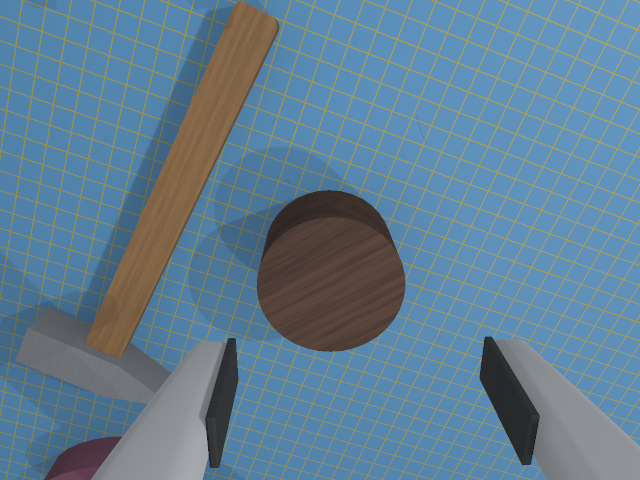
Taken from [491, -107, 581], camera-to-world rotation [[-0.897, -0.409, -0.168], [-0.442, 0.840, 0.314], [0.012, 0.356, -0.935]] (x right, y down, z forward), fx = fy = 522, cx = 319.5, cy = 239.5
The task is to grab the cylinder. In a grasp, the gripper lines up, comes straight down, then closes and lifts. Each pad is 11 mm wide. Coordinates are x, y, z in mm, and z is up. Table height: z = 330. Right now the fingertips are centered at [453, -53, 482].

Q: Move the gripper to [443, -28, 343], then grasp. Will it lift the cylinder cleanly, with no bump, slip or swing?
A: No.

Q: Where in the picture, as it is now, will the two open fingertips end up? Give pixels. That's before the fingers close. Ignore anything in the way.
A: [274, 243] and [385, 243]

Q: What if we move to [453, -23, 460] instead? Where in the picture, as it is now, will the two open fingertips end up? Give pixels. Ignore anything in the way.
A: [206, 395] and [399, 394]

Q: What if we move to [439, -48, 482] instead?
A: [288, 398] and [523, 396]

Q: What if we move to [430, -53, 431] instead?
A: [327, 295] and [496, 294]
